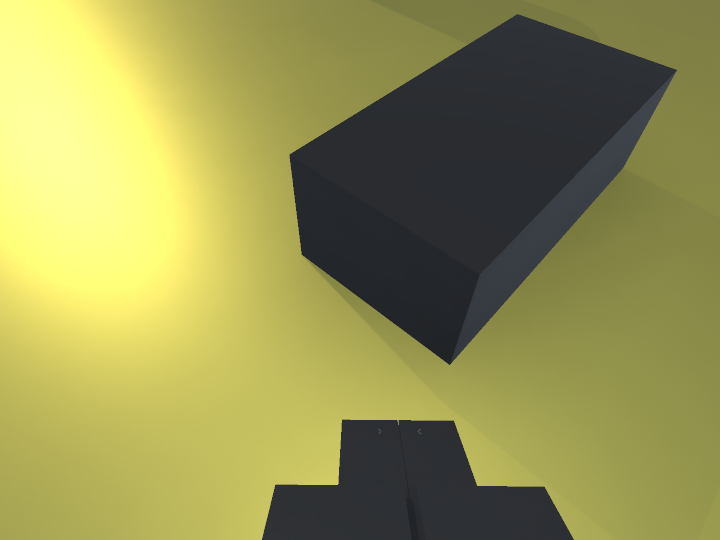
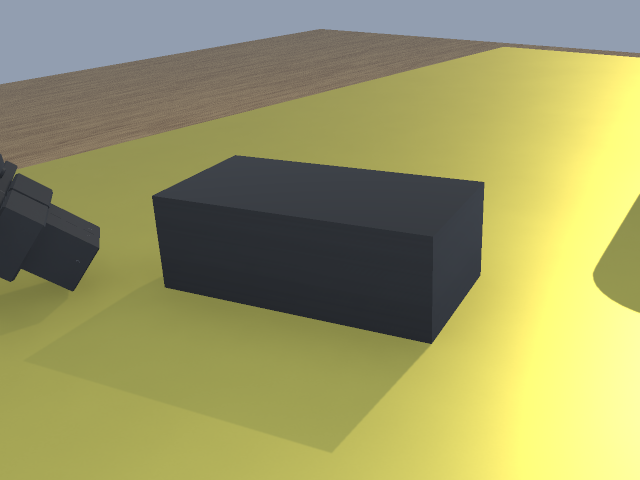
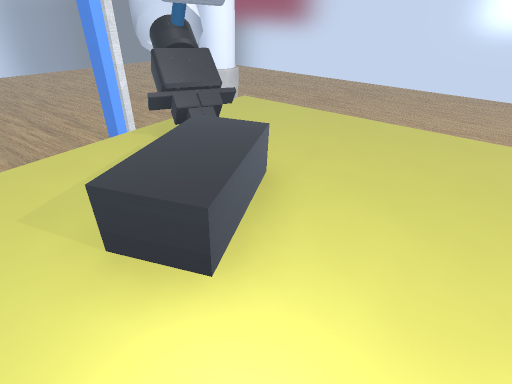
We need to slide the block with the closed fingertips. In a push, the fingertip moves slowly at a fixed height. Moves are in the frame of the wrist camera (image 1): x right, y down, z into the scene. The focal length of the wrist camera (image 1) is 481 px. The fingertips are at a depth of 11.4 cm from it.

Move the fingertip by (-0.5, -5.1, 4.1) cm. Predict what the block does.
It slides, and turns clockwise by about 10° (seen from above).

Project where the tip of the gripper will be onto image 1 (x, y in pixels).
(370, 255)

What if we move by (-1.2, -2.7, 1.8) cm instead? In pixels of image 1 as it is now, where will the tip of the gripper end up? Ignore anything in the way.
(348, 339)

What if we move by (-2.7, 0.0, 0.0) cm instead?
(282, 463)
